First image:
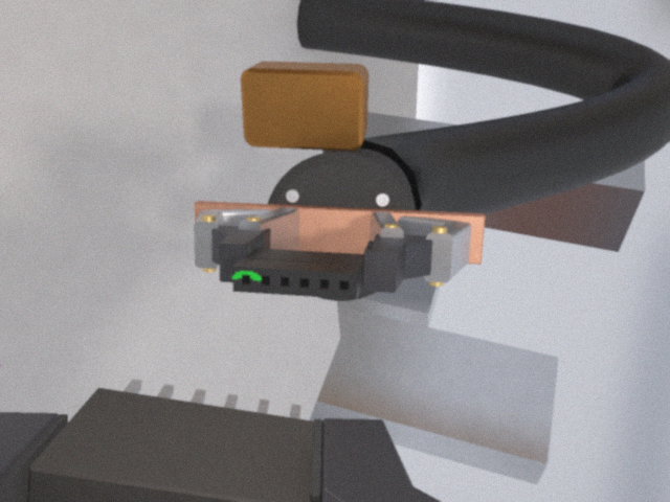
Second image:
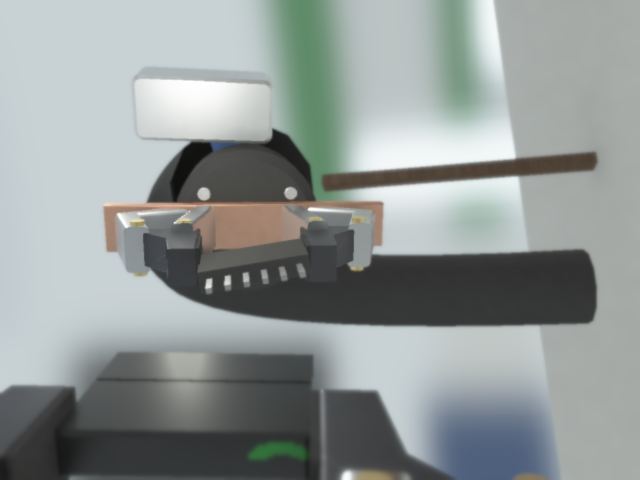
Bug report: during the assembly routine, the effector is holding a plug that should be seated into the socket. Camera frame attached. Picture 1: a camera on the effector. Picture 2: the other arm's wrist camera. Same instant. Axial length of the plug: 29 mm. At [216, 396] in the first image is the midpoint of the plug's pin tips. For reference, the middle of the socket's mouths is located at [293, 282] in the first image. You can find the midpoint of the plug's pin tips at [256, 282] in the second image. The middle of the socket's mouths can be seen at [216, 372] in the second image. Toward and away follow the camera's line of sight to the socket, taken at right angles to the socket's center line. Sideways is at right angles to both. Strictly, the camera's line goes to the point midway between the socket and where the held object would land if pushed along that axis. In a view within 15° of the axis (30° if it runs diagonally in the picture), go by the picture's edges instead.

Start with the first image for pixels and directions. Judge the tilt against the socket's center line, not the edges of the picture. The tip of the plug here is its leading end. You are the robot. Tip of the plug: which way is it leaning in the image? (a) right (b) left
b
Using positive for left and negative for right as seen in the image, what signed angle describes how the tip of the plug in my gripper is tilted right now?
9°
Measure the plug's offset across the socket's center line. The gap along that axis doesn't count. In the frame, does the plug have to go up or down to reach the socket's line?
It has to go up in the frame.
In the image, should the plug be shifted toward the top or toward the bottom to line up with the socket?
Toward the top
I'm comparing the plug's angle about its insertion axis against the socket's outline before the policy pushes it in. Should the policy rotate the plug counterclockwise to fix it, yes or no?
Yes.
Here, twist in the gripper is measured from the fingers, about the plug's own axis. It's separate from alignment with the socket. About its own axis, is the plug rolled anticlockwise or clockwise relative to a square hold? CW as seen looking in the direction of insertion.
clockwise
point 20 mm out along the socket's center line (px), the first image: [275, 305]
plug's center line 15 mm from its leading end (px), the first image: [196, 446]
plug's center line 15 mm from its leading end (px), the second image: [254, 267]
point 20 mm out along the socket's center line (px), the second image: [234, 327]
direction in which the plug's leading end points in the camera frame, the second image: [0.15, 0.23, -0.96]
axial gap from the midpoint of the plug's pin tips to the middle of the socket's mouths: 59.7 mm
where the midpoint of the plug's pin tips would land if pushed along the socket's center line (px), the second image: [216, 389]
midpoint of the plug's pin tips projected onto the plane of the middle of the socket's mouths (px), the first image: [293, 294]
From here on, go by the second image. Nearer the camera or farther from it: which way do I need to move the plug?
Nearer the camera.
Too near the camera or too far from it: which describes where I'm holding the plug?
Too far from it.
